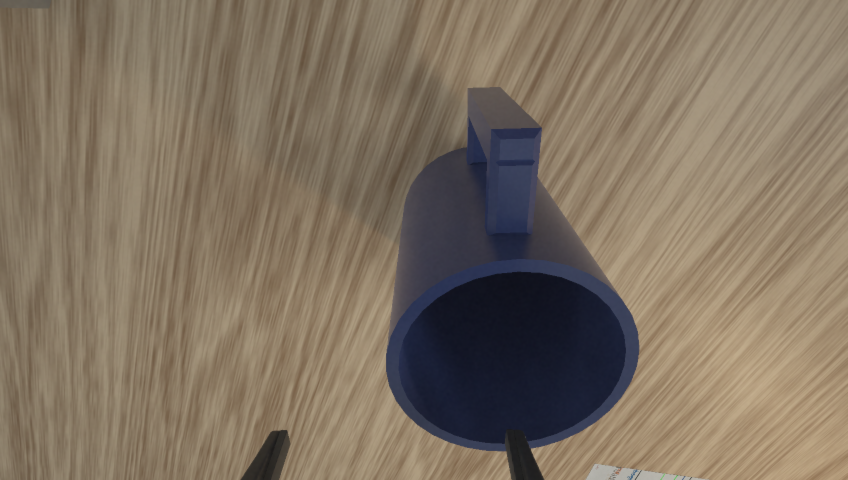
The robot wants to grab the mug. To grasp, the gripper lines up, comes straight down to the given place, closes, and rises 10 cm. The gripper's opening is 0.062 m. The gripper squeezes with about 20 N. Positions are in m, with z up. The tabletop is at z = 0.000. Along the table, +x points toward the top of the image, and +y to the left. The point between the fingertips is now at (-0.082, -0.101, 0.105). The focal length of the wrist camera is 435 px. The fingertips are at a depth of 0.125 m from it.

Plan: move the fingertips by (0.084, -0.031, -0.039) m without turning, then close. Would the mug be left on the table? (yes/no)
no

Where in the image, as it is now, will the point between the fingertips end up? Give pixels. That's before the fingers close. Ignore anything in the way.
(508, 109)

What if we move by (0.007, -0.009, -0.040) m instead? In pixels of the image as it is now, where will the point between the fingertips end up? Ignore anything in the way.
(427, 327)

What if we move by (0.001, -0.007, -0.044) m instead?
(423, 334)
